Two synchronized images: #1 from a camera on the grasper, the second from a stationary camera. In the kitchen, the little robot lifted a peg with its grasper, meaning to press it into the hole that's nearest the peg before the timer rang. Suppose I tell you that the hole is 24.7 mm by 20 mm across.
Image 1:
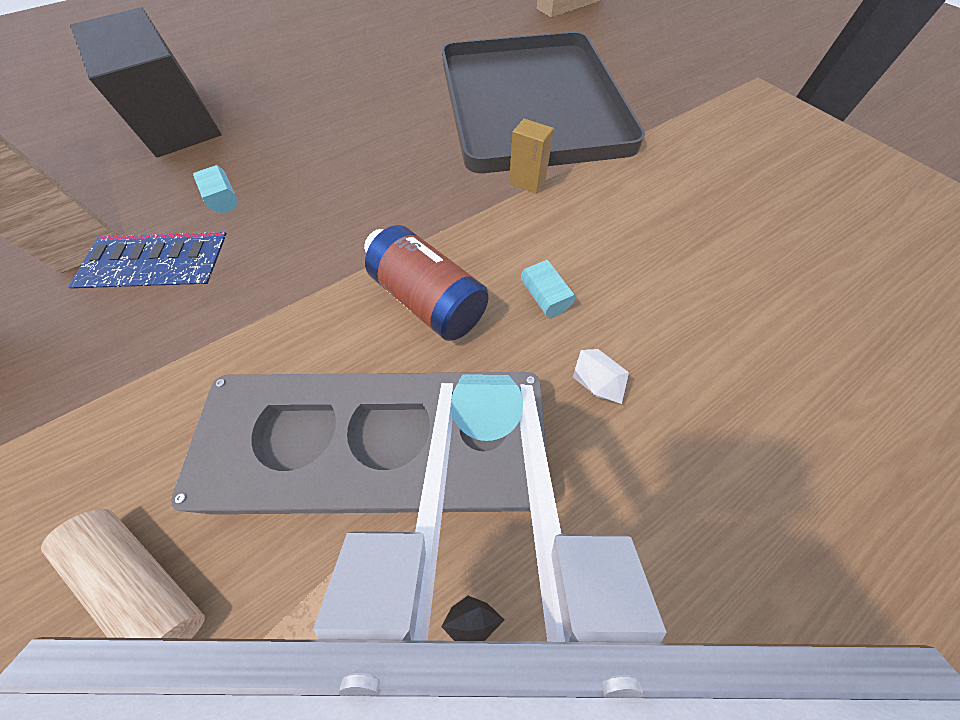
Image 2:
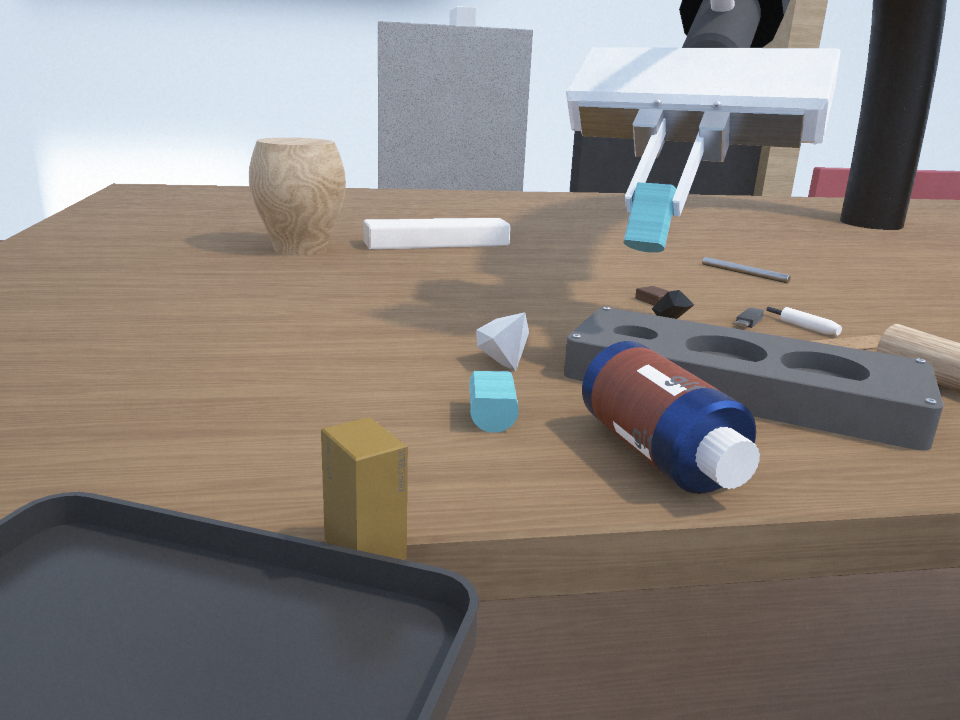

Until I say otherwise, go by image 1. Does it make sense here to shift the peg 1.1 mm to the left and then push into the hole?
Not yet. Tilt the peg's tail end 30° further from the camera, pivoting on its lower end. Then make that move, and push it straight in.
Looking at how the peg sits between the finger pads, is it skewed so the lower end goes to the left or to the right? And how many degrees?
0°
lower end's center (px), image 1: (485, 390)
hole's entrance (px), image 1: (483, 427)
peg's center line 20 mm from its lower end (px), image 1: (486, 398)
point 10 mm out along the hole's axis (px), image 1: (483, 421)
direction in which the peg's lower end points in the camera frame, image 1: [-0.01, -0.06, 1.00]
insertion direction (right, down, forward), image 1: [0.00, 0.44, 0.90]
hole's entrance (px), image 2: (635, 332)
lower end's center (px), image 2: (643, 245)
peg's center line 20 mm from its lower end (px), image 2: (651, 209)
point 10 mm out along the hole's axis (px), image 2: (637, 315)
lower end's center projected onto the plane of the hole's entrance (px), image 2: (633, 332)
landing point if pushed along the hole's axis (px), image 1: (485, 426)
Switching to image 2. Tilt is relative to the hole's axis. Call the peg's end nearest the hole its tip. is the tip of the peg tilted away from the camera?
no
